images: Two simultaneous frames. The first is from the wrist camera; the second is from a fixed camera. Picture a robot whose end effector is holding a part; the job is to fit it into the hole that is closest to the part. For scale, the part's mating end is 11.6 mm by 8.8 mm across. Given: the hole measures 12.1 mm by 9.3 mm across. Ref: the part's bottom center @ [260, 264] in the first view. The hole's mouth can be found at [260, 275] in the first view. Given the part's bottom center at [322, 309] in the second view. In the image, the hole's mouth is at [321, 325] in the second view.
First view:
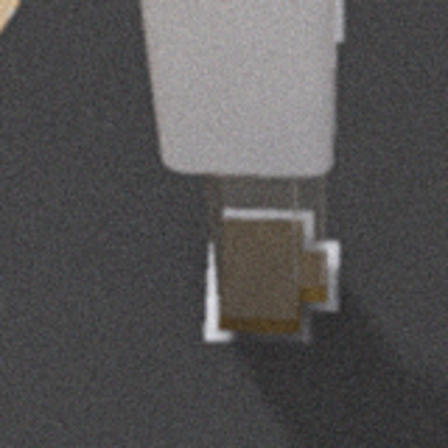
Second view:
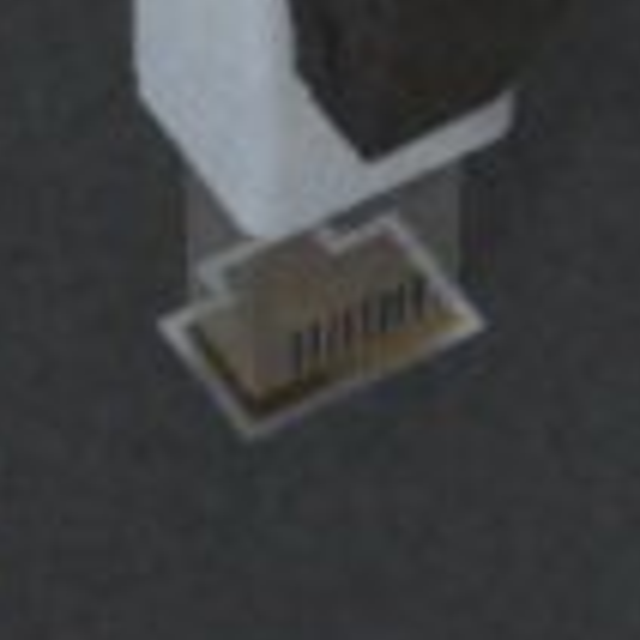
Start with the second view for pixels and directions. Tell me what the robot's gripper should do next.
It's lined up and straight, so guide it straight in.
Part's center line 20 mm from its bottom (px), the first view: [246, 38]
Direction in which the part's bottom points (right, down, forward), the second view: [-0.07, 0.72, 0.69]
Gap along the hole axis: 1.2 mm
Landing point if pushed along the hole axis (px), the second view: [322, 324]
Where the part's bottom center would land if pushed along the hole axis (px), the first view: [260, 275]
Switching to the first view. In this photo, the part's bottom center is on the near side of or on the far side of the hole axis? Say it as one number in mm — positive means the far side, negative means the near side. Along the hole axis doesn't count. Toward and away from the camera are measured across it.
0.0
